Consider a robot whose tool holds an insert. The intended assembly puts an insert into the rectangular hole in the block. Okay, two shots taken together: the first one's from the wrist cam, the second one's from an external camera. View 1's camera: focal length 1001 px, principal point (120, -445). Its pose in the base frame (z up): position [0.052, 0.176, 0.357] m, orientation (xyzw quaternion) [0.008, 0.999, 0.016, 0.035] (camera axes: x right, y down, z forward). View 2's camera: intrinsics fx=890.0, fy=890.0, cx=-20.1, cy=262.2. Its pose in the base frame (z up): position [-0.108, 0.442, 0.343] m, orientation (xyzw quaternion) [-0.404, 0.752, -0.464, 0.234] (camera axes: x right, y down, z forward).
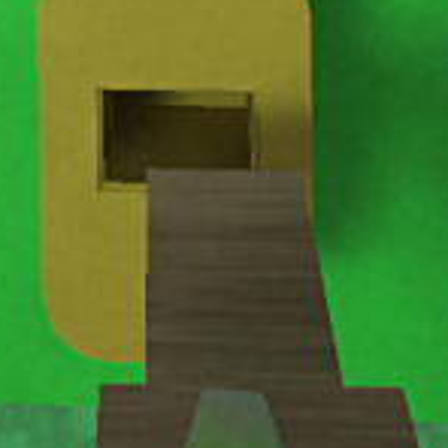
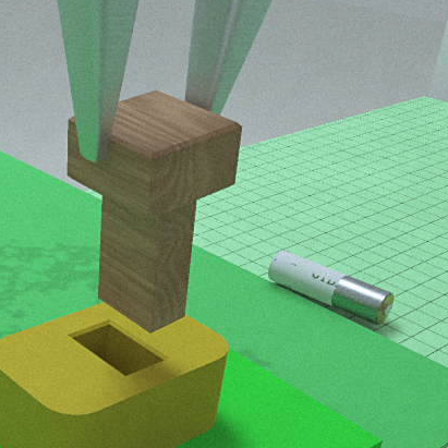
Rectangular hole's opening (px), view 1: (177, 141)
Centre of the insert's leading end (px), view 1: (224, 211)
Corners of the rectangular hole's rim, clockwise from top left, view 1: (101, 92), (253, 96), (254, 190), (103, 186)
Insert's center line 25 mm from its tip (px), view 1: (238, 372)
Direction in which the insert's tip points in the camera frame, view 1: [0.04, -0.13, 0.99]
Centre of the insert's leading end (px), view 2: (140, 307)
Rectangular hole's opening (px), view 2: (117, 346)
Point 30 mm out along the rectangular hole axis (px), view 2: (127, 258)
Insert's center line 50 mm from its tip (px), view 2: (151, 148)
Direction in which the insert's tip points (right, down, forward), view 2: [0.04, 0.85, 0.53]
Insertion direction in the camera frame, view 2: [-0.02, 0.89, 0.46]
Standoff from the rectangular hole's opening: 17.0 mm
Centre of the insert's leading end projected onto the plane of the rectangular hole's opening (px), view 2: (134, 356)
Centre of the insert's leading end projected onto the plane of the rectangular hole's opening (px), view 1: (220, 139)
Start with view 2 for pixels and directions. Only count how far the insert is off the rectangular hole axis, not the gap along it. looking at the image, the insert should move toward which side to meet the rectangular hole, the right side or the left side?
the left side
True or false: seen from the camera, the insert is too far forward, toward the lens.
True
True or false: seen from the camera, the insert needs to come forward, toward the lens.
False
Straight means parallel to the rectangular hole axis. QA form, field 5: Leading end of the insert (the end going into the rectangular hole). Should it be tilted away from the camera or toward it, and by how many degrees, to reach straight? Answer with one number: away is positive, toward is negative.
-5°
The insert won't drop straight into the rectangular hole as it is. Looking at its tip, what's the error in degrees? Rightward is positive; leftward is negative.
+2°
